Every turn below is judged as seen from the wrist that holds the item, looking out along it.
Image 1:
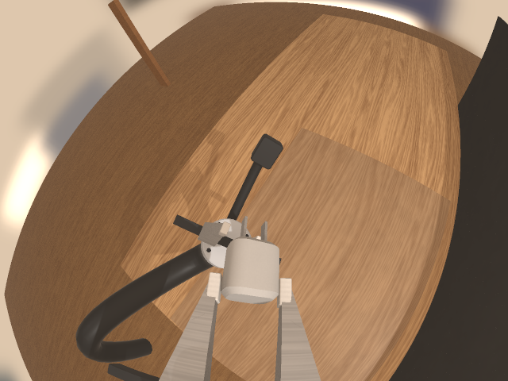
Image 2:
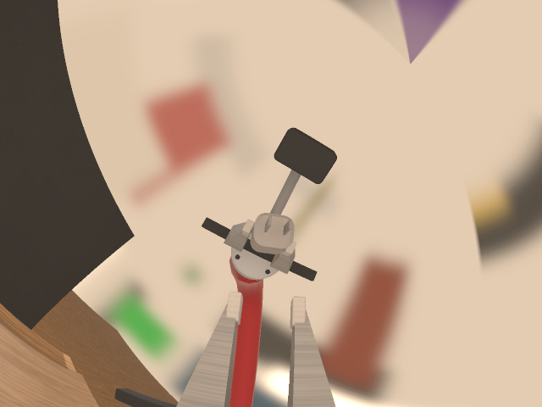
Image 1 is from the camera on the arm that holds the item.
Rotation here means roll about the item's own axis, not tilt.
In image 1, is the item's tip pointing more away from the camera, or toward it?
Away
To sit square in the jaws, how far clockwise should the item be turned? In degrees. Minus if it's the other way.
-18
